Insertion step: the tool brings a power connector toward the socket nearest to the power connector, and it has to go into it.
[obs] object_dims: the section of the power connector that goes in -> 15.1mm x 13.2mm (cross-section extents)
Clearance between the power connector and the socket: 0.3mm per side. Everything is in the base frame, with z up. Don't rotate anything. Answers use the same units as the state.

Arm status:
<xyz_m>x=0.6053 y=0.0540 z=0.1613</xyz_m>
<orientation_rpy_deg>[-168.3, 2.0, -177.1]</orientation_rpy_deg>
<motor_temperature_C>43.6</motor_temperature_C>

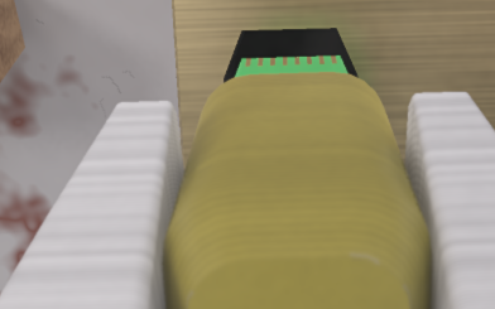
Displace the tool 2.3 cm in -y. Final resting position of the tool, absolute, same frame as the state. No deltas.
x=0.6053 y=0.0310 z=0.1613
